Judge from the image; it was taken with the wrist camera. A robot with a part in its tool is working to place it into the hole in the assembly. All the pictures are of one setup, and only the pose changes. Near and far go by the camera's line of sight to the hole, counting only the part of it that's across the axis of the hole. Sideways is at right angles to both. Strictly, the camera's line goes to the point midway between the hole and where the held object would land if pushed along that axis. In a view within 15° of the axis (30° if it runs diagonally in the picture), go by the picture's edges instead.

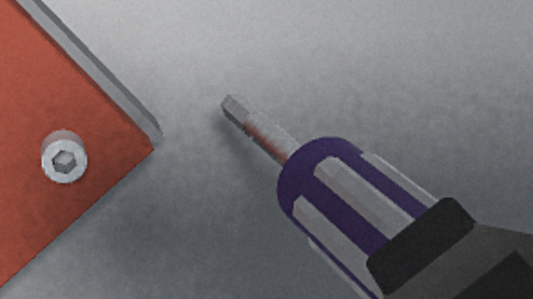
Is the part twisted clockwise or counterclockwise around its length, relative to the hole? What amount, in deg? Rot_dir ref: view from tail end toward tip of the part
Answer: 11° counterclockwise
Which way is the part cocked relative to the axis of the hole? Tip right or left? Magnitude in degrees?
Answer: 10° left
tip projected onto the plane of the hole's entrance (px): (229, 100)
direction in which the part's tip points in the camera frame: [-0.26, -0.34, 0.90]

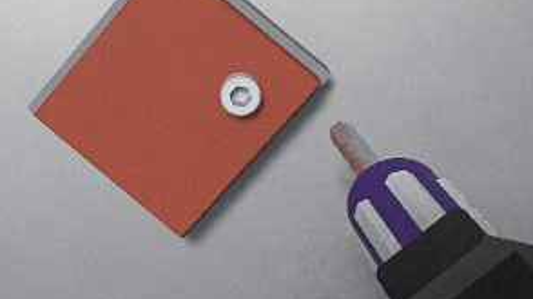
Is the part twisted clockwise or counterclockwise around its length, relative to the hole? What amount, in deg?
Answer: 12° clockwise
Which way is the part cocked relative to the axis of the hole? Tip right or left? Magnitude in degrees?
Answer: 8° left
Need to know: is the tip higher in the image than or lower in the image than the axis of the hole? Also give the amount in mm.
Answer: 1 mm lower
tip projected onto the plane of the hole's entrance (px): (326, 102)
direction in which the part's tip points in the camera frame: [0.00, -0.29, 0.96]

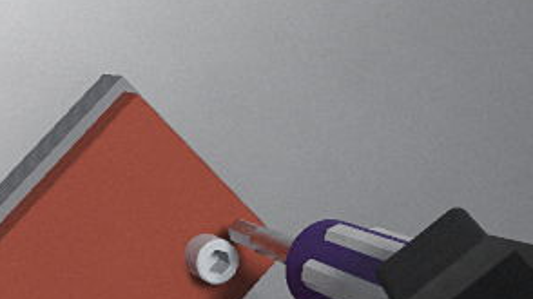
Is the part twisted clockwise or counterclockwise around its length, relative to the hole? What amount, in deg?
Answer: 0°
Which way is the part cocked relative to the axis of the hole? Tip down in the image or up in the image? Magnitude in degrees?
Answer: 0°
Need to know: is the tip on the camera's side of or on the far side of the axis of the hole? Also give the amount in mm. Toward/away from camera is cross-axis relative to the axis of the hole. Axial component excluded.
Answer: 0 mm
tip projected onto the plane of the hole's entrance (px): (235, 229)
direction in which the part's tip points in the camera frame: [-0.25, -0.04, 0.97]

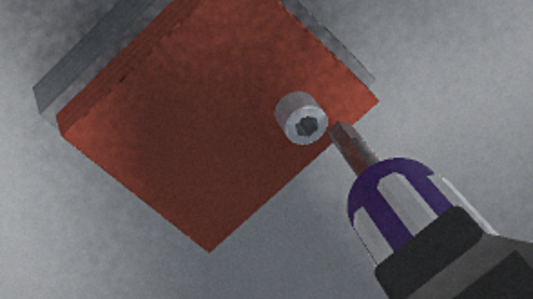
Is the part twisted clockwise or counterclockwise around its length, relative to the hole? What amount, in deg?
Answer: 4° counterclockwise
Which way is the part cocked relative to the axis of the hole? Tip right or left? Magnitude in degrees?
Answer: 0°
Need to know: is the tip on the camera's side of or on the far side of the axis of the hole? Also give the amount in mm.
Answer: 0 mm
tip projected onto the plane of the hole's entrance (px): (325, 112)
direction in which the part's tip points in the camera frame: [0.00, -0.29, 0.96]
